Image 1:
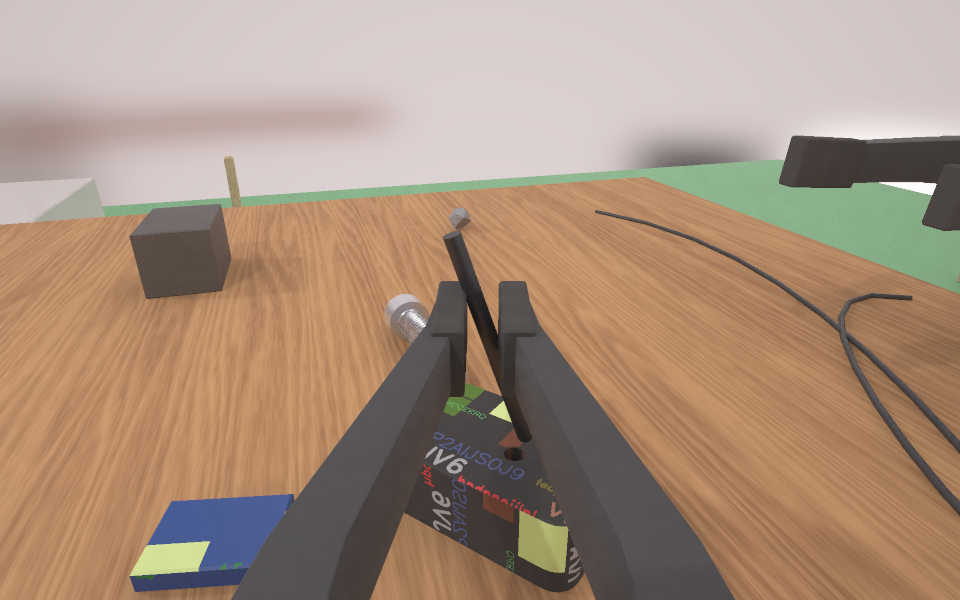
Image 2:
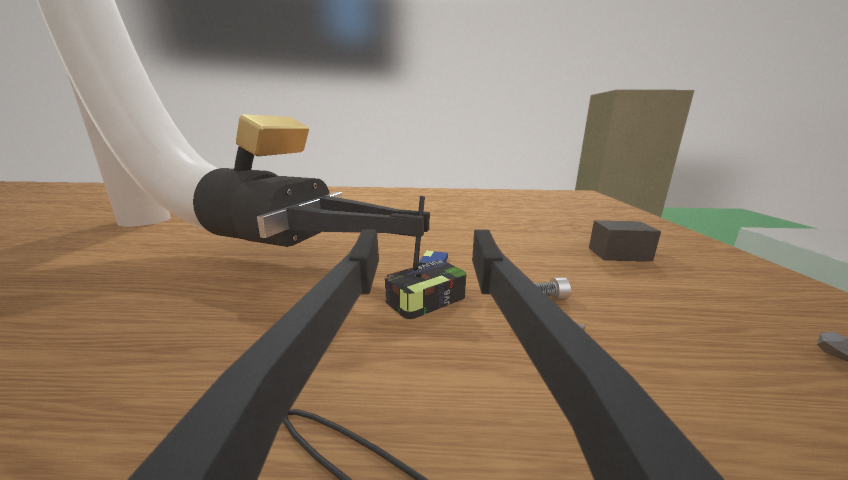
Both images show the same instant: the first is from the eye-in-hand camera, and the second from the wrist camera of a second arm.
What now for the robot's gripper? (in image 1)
Tilt the gripped peg's rear end 18 deg to the right and 3 deg away from the viewer, pivoting on its bottom. Move the gripped peg 3 mm to the left and 1 mm away from the viewer. Then guide it straight in.
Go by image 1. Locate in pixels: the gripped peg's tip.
(527, 440)
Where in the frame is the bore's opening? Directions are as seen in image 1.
(514, 453)
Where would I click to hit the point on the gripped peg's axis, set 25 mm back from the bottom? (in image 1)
(498, 362)
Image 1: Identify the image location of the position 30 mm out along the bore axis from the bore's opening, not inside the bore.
(517, 356)
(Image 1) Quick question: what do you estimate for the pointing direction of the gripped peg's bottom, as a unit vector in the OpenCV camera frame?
[0.31, 0.86, 0.40]
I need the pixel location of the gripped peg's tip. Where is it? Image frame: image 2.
(415, 270)
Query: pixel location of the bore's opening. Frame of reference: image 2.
(418, 275)
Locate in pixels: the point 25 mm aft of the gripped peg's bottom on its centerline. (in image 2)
(418, 239)
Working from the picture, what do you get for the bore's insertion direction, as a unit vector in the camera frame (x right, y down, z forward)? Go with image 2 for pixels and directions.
[-0.01, 0.94, 0.33]
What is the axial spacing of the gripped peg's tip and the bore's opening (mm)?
6
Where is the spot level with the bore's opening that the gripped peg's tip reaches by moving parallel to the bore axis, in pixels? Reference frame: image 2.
(415, 276)
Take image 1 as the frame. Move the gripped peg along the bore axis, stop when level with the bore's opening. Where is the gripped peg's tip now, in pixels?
(526, 457)
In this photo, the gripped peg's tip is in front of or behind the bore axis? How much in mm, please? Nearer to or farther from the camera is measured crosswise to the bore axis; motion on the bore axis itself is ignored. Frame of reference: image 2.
2 mm in front
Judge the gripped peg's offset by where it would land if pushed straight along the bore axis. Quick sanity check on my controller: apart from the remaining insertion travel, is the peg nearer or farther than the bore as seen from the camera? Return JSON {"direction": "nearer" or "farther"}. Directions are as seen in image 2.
{"direction": "nearer"}
